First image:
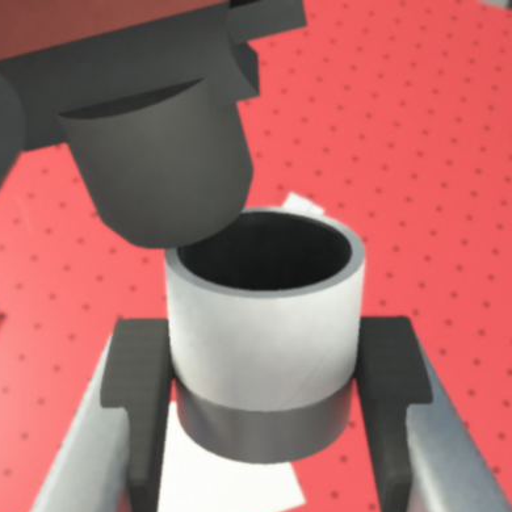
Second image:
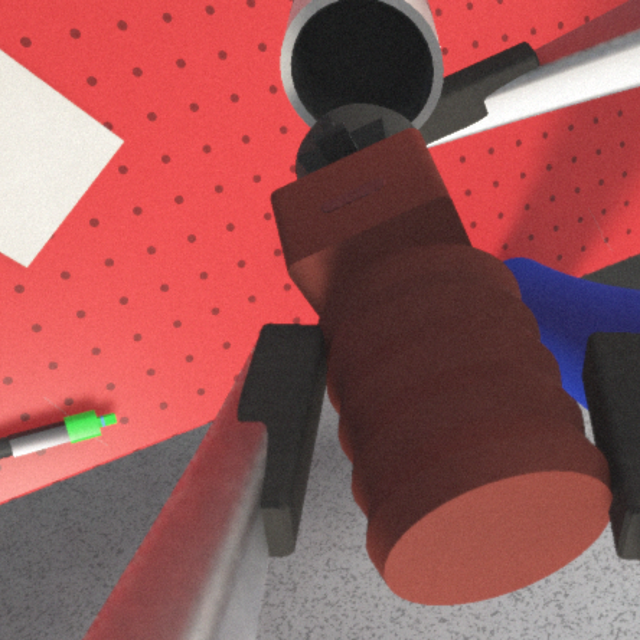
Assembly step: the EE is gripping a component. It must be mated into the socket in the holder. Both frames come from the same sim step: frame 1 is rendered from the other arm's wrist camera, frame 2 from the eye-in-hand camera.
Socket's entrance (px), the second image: x=363, y=72
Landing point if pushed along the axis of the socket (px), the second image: x=356, y=145
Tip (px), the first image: x=183, y=209
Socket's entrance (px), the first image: x=264, y=247
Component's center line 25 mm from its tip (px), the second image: x=395, y=257
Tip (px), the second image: x=356, y=151
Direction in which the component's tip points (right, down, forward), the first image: [0.23, 0.74, 0.63]
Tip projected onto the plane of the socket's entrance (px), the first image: x=184, y=226
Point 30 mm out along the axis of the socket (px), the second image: x=364, y=159

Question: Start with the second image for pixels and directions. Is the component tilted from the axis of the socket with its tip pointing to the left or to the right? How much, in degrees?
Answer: 12.0° left

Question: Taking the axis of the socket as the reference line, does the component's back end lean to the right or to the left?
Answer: Right
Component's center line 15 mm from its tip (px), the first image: x=142, y=94
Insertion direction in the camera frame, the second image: [-0.12, -0.62, 0.78]

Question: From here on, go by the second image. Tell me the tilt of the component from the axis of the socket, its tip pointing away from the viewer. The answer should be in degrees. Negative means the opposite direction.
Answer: -9.6

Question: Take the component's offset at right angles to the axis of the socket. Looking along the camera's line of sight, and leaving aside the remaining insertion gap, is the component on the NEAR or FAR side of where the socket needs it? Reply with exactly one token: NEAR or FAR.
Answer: FAR

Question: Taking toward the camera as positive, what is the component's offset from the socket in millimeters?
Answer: -11.3 mm
